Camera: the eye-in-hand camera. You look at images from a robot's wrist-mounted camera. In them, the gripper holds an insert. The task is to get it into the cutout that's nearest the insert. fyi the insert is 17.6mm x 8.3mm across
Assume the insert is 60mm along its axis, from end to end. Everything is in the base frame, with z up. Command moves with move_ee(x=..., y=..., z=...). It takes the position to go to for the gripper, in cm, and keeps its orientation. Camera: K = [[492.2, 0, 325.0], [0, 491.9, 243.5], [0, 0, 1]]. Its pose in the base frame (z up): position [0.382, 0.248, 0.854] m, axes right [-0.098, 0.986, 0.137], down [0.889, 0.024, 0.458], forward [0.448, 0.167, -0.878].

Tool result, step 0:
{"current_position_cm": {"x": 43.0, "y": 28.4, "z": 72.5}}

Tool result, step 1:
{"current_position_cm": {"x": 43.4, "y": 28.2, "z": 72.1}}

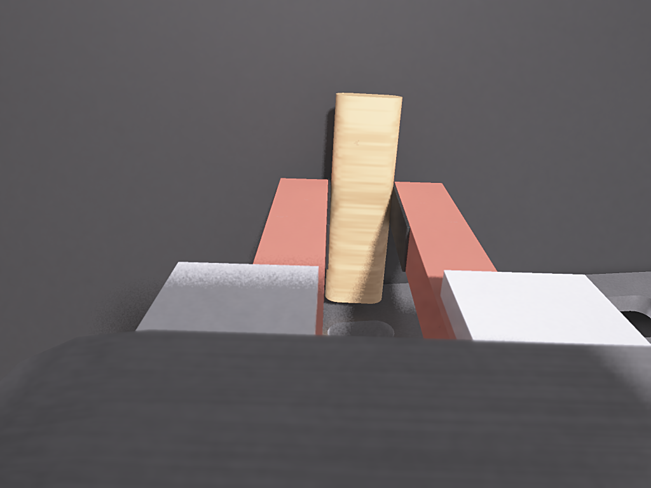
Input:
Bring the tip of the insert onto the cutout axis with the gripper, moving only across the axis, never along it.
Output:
move_ee(x=43.4, y=28.3, z=73.1)
